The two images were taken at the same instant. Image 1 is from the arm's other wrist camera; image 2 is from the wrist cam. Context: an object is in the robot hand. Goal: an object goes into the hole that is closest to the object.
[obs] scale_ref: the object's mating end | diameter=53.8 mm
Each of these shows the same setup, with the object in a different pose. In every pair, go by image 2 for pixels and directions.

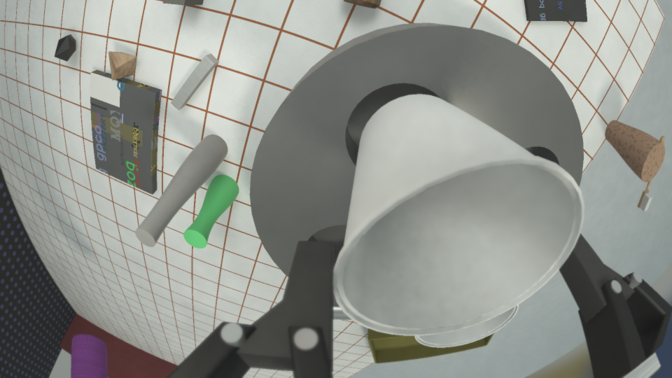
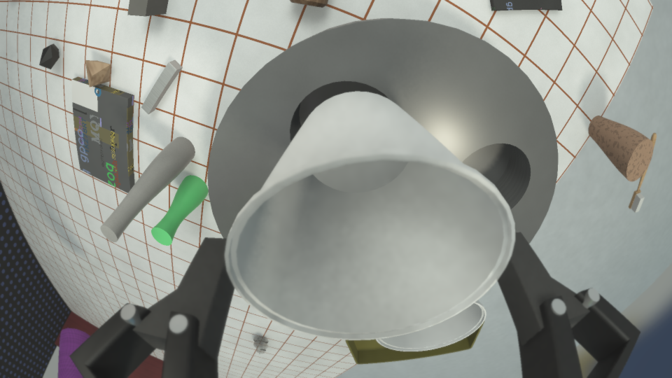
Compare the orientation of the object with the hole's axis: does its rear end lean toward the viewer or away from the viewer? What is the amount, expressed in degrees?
away, 2.1°
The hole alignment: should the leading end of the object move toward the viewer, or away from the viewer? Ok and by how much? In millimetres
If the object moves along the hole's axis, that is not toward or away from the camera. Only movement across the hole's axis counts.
toward, 0.8 mm
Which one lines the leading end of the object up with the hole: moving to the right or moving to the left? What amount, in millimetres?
left, 5.1 mm
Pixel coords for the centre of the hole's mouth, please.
[346, 137]
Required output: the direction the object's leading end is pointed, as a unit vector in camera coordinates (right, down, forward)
[0.00, -0.60, 0.80]

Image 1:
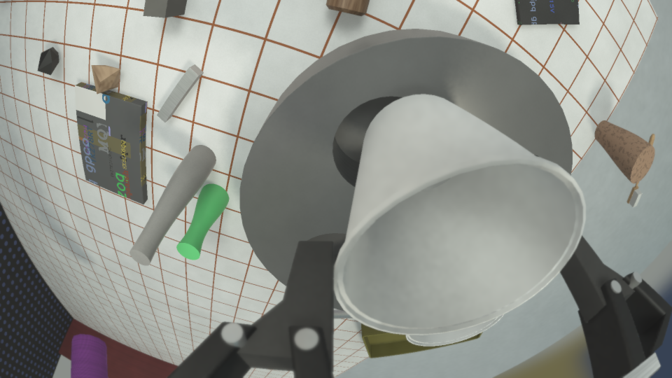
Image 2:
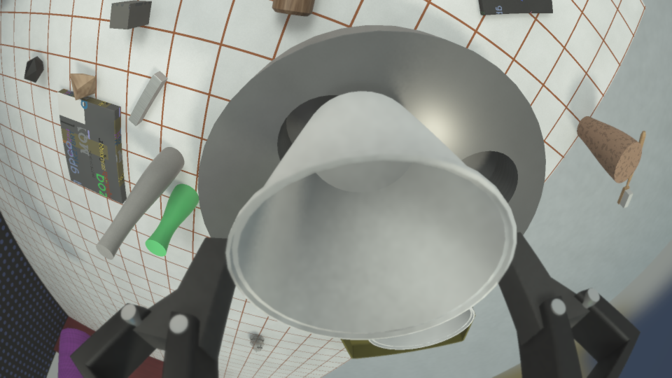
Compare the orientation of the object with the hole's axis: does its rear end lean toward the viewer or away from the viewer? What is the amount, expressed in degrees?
0.0°
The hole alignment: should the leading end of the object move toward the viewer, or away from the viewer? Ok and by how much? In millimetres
away, 4.5 mm
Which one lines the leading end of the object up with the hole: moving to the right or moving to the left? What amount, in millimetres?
left, 13.3 mm
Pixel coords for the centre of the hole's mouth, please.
[333, 149]
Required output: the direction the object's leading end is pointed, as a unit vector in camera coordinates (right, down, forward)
[0.02, -0.60, 0.80]

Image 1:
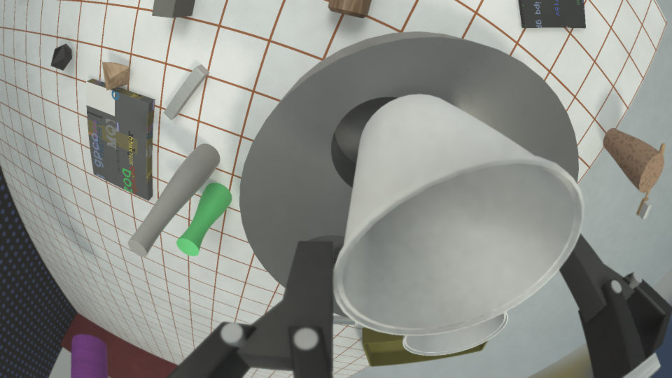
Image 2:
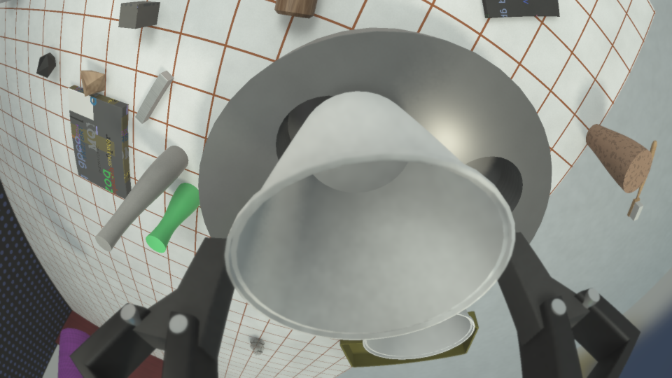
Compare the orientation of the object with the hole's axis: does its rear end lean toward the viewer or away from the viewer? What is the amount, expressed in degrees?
away, 1.7°
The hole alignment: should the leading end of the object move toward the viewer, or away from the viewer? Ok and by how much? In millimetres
away, 5.9 mm
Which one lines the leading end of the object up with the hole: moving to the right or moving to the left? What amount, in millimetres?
left, 12.0 mm
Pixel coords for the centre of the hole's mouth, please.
[332, 151]
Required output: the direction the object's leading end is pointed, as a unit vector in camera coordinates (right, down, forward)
[0.00, -0.60, 0.80]

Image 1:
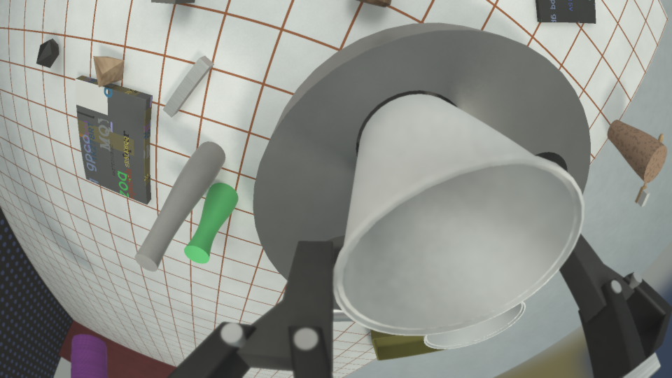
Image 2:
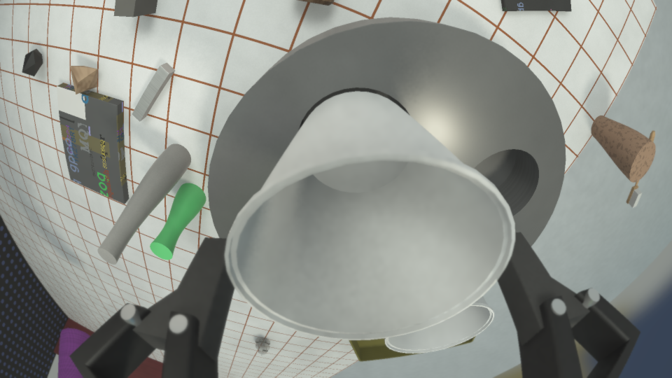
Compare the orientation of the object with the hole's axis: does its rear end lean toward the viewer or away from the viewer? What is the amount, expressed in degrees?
0.0°
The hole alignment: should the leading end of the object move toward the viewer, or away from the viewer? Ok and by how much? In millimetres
0.0 mm
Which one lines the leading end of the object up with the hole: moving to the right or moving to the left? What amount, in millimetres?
0.0 mm
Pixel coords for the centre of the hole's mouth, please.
[357, 146]
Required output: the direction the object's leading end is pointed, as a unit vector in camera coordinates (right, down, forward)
[0.00, -0.60, 0.80]
